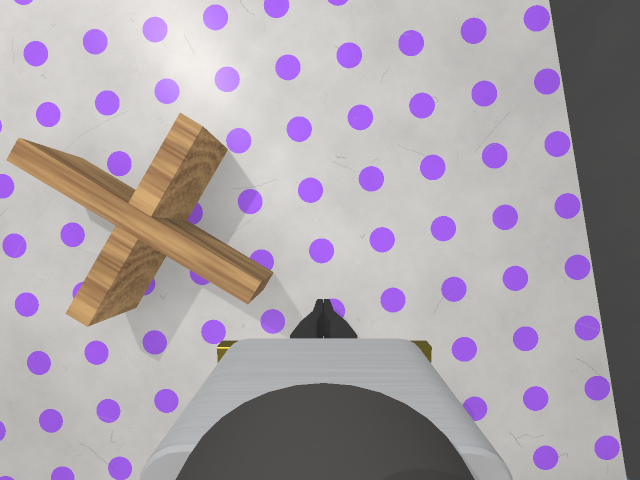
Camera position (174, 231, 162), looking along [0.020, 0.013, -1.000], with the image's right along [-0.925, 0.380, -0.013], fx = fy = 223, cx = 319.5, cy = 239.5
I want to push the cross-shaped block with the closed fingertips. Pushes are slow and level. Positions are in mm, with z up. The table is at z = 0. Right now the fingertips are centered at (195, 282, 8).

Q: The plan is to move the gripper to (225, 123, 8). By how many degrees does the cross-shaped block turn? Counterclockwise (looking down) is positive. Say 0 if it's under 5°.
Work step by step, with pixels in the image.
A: The push goes from (323, 314) to (195, 116).
In the image, it goes mostly up.
The center of mass is at (155, 222). Projected to the push's height, it's at (164, 223).
The push's line passes right of the center of mass.
Pushing up, right of the center of mass, turns it counterclockwise.
Answer: 20

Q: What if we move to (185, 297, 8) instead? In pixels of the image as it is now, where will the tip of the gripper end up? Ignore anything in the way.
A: (344, 329)
